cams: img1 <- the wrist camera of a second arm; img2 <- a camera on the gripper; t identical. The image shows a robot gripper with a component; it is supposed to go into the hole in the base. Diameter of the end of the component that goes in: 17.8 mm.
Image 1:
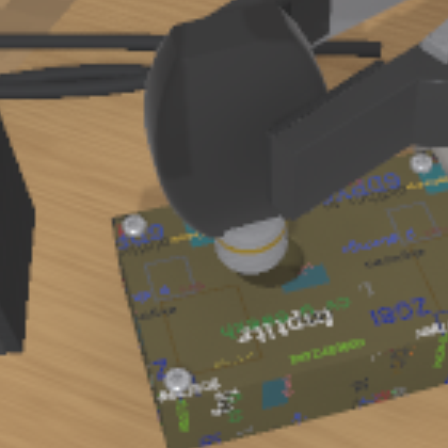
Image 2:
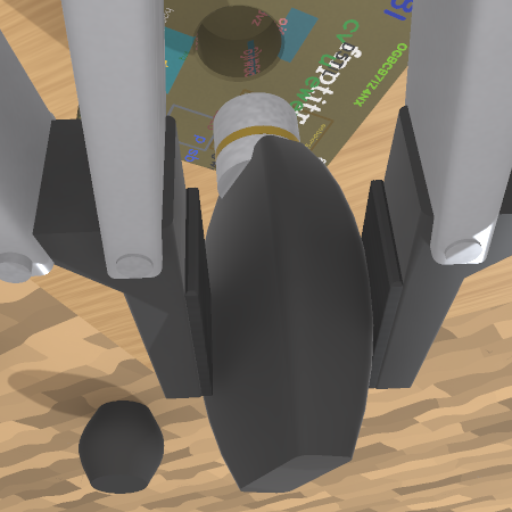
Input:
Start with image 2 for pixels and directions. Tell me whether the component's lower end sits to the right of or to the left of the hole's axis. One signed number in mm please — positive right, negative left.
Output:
3

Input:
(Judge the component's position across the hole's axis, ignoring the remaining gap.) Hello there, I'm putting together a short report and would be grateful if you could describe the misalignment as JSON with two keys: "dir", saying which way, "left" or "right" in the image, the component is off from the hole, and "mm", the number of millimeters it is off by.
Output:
{"dir": "right", "mm": 3}

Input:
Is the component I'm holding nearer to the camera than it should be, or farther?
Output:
It's farther than it should be.

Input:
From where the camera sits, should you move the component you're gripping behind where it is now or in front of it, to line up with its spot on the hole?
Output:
In front

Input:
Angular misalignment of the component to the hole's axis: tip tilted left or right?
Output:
Left

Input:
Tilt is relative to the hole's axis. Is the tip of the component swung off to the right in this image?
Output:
No.

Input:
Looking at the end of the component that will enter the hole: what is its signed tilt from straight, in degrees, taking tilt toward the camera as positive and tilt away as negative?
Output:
5.6°

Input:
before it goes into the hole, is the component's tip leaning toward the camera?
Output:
yes
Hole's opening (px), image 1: (269, 257)
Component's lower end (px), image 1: (251, 245)
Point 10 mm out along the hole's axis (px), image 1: (268, 233)
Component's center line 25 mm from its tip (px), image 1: (245, 183)
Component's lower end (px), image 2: (254, 120)
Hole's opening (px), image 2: (238, 45)
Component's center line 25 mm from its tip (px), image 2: (265, 219)
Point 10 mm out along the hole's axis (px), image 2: (240, 76)
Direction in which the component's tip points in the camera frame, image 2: [-0.08, -0.87, 0.49]
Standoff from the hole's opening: 14 mm
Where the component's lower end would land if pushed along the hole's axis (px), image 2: (252, 76)
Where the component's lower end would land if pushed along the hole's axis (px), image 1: (252, 280)
